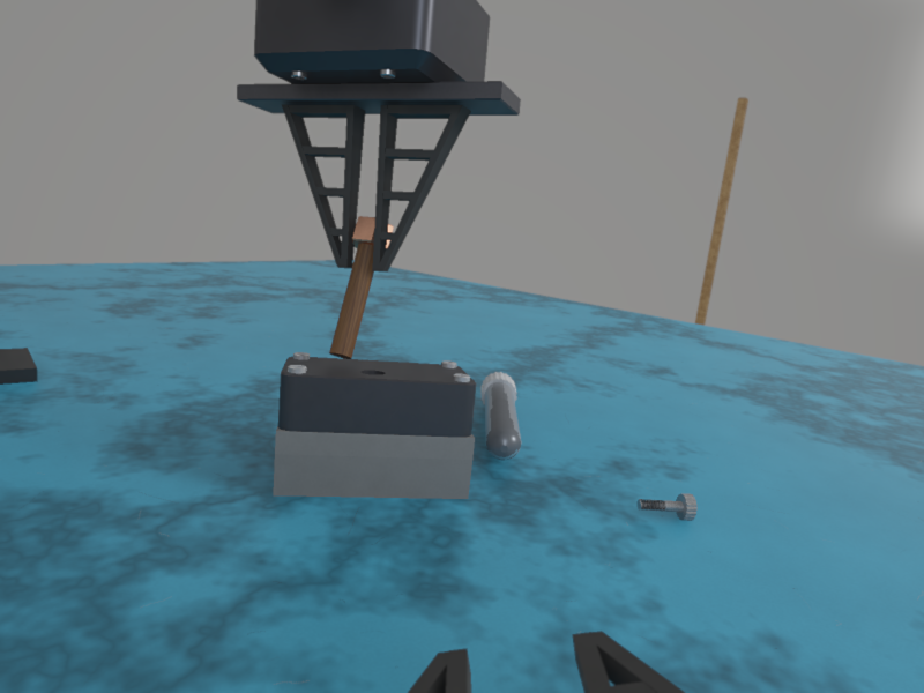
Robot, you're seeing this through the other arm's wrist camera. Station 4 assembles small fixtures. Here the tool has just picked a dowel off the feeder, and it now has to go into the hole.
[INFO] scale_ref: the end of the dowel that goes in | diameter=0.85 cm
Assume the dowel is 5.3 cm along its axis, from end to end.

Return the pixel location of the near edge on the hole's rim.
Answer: (373, 374)
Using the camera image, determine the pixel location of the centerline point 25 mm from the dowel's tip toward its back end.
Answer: (357, 292)
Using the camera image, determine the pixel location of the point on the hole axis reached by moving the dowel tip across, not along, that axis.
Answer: (373, 362)
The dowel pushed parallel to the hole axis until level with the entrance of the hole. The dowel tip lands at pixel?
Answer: (339, 365)
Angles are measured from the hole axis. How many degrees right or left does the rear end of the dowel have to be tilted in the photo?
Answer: 10° left.
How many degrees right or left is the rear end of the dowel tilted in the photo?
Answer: 10° right.
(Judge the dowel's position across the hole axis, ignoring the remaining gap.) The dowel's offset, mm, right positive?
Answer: -12.1 mm
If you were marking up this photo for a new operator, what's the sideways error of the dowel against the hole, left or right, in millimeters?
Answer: Left, 12.1 mm
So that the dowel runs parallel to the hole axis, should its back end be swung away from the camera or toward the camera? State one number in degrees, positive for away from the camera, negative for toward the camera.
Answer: -19
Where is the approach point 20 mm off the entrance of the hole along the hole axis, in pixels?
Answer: (376, 317)
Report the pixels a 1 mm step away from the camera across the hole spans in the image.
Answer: 0.5
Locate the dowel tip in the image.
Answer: (340, 355)
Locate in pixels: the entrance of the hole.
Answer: (373, 372)
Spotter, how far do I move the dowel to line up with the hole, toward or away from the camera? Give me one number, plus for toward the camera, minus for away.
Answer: +9.1 mm
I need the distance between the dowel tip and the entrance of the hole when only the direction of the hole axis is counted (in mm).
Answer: 3.8
